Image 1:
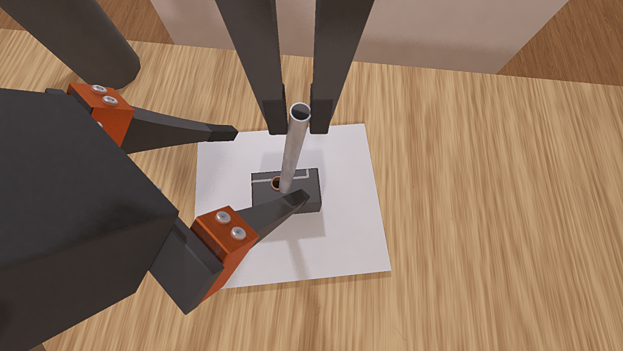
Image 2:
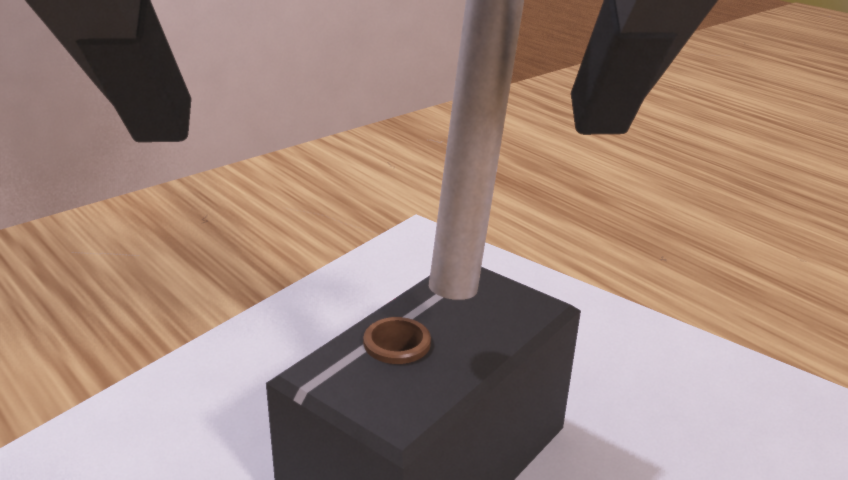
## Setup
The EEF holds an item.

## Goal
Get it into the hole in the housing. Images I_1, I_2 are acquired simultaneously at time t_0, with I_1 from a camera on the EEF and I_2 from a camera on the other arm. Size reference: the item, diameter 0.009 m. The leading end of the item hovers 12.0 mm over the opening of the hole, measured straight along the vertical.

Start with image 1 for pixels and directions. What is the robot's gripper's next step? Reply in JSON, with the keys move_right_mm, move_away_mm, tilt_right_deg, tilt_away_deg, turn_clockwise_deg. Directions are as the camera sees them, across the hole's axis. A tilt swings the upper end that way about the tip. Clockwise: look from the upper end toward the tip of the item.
{"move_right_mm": -3.9, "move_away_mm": 9.4, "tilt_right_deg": -6, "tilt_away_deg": 2, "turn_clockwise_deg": 0}
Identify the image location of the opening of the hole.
(278, 182)
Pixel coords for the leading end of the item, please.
(284, 187)
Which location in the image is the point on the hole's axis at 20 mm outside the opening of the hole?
(276, 175)
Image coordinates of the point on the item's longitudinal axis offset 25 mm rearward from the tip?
(286, 178)
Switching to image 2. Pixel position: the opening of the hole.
(397, 335)
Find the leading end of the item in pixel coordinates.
(453, 287)
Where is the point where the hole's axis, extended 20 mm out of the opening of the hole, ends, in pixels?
(398, 245)
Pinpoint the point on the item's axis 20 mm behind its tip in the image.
(467, 186)
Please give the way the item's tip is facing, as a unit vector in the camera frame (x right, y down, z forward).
[-0.11, 0.90, 0.42]
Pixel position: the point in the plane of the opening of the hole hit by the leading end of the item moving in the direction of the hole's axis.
(450, 340)
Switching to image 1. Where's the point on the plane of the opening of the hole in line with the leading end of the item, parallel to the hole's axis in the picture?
(285, 192)
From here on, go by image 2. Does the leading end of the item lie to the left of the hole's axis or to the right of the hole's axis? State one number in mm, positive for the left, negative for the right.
-10.1
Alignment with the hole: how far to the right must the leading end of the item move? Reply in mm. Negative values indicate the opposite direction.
-10.1
